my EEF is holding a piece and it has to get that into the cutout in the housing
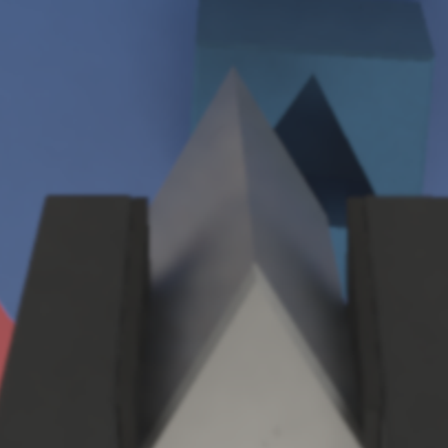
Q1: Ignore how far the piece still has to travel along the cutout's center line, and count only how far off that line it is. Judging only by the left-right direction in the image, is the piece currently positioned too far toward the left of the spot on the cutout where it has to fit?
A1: Yes

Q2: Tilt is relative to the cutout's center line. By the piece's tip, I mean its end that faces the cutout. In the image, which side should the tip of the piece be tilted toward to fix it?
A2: Right

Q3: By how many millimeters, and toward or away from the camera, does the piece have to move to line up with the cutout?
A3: 3 mm away from the camera.

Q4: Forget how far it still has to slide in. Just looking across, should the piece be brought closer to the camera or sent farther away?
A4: farther away

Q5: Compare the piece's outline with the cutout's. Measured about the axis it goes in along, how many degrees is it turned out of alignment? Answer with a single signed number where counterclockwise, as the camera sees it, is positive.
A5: +4 degrees

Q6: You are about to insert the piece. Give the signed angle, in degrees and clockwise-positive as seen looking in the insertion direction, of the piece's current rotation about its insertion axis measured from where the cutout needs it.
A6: -4°
